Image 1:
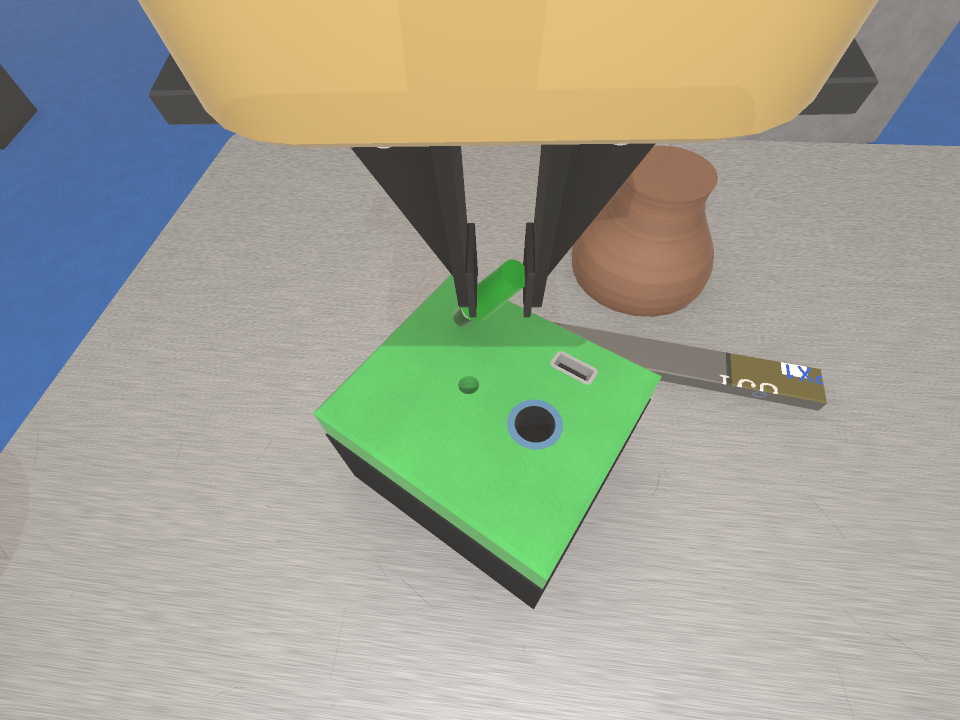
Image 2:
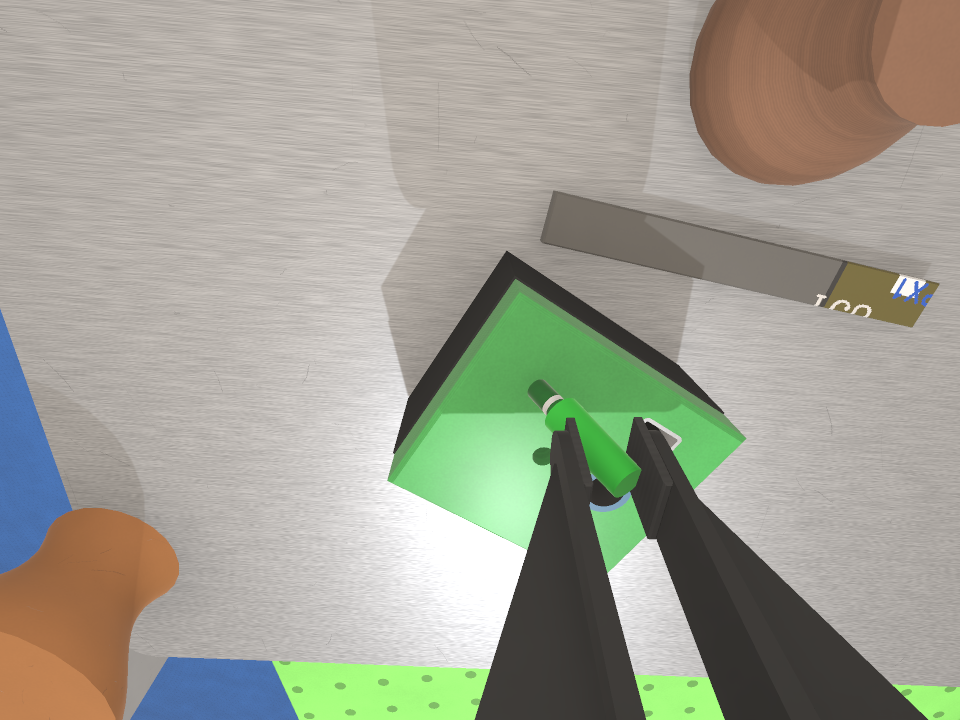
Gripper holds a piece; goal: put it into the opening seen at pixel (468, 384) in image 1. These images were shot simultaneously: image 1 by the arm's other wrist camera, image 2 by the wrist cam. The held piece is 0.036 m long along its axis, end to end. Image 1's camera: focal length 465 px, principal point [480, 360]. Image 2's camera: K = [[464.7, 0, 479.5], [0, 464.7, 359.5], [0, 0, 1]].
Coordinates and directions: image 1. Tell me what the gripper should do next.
Swing the piece's back end 27° left and 20° away from the camera, pivoting on its leading end. Shift the piece 25.1 mm toward the camera. Then slide it straight in.
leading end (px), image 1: [460, 318]
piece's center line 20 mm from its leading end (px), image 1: [488, 295]
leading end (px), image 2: [536, 387]
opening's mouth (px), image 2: [543, 456]
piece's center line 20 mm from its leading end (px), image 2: [583, 436]
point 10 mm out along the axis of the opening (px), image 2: [547, 477]
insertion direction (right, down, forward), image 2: [-0.01, -0.40, 0.91]
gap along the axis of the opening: 2.9 mm
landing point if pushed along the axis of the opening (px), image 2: [535, 383]
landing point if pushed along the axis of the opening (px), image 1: [461, 323]
